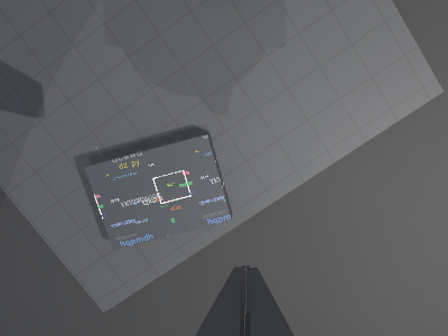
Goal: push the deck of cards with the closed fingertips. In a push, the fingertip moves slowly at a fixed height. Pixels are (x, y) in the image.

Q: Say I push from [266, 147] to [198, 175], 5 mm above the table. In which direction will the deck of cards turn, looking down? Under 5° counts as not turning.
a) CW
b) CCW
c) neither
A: c
